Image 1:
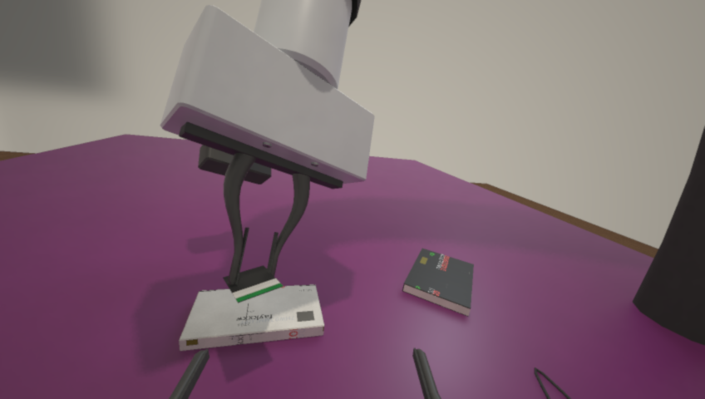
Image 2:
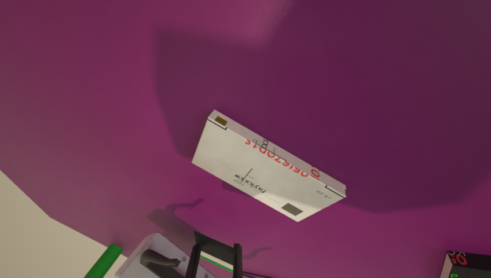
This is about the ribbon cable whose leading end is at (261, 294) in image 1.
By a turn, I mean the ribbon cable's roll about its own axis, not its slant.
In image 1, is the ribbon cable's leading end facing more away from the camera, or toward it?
Toward
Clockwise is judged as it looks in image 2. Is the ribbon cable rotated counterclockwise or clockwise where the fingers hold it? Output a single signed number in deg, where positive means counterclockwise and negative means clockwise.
-22
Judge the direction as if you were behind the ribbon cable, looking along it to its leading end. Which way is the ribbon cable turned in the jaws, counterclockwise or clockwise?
Clockwise
